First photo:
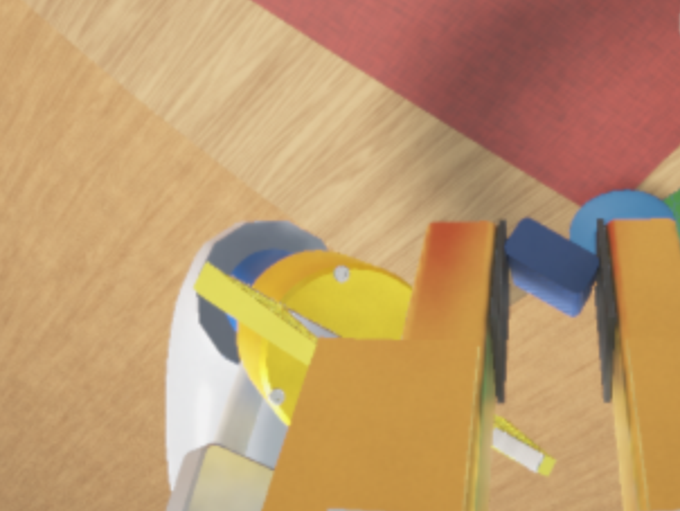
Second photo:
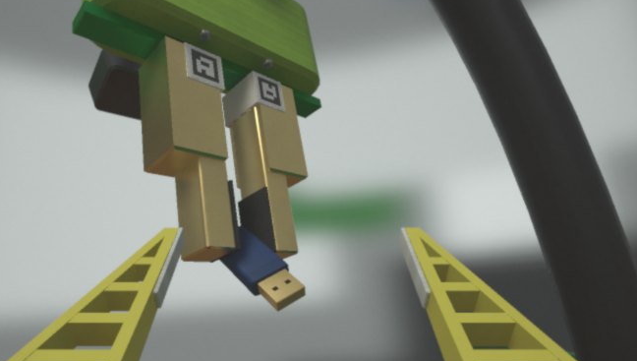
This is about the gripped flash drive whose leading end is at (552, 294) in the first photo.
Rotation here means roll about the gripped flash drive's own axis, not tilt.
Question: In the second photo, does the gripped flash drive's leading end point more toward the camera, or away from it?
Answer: toward
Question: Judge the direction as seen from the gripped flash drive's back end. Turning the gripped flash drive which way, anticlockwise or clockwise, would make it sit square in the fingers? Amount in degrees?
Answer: 31 deg anticlockwise
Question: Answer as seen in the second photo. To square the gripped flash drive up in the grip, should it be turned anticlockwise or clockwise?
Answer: clockwise
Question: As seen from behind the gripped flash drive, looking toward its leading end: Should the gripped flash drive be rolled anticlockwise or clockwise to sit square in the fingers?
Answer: anticlockwise
